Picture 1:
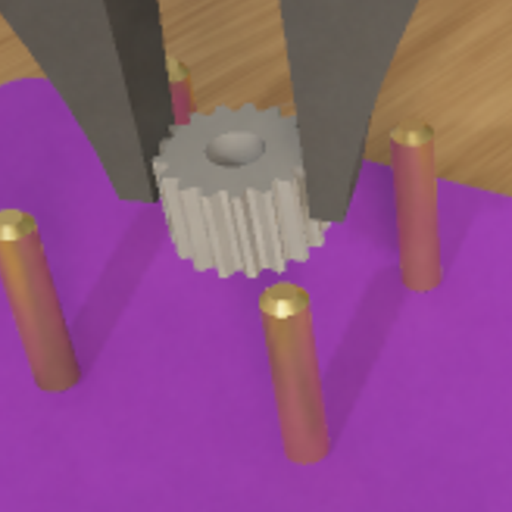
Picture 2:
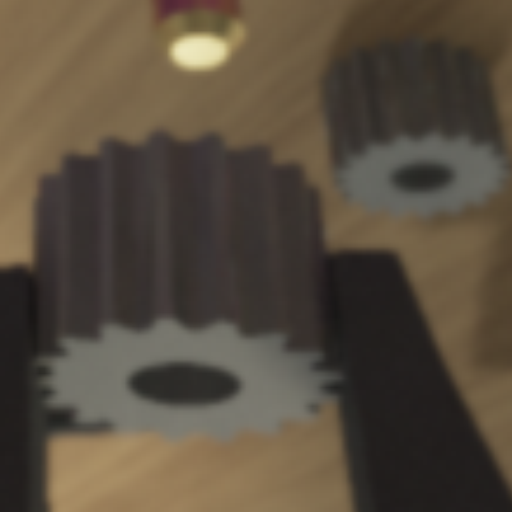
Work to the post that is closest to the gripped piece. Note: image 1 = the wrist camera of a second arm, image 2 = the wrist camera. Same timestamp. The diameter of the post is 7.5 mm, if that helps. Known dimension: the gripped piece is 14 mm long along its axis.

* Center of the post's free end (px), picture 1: [282, 291]
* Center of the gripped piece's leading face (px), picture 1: [251, 228]
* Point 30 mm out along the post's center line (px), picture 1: [257, 126]
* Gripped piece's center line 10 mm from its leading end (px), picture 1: [240, 172]
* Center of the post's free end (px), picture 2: [199, 51]
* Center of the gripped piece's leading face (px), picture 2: [176, 201]
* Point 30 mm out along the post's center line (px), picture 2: [233, 430]
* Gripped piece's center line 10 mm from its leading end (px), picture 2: [181, 330]
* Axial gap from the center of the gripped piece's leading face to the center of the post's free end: 12.7 mm
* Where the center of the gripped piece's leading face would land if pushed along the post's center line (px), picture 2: [166, 59]
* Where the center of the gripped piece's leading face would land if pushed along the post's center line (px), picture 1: [262, 294]
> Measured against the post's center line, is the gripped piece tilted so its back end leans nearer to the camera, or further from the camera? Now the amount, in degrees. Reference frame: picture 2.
0 degrees
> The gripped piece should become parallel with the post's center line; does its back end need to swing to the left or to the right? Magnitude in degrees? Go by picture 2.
1 degree right
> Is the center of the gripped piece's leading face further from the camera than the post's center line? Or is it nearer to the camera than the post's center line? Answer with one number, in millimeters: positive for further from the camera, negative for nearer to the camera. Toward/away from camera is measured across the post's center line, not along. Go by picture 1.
0.0
